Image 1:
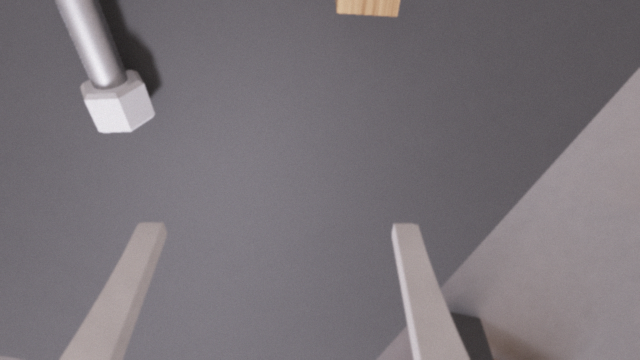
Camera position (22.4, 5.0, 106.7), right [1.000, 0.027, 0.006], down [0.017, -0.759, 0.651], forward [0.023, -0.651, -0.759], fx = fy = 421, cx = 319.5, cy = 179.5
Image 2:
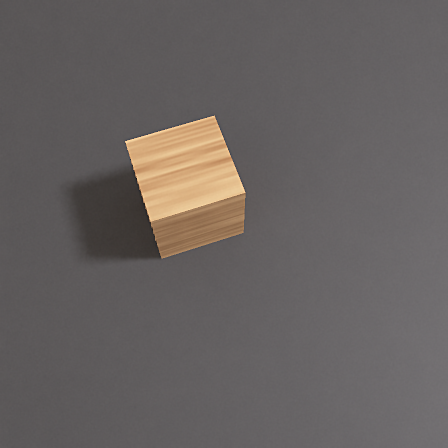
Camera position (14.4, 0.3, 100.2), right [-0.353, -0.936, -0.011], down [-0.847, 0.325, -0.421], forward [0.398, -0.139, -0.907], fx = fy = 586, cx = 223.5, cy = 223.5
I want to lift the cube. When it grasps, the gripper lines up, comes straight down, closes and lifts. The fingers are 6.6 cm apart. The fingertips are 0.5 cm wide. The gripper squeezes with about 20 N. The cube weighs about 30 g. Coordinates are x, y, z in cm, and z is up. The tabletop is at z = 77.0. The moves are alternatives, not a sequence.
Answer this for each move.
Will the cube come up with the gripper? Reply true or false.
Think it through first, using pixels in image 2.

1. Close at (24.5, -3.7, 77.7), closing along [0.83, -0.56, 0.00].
Open fingertips: (216, 287) and (251, 151)
Their height above the table: 0.7 cm
Way in: clear.
The fingers overlap it by 3.0 cm from their tips.
They meet a corner or a slope.
That's too steep for friction to hold.
Answer: false

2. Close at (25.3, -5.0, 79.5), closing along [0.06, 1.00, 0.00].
Open fingertips: (179, 189) and (333, 146)
Their height above the table: 2.5 cm
Way in: a finger hits the cube at (165, 184).
Answer: false
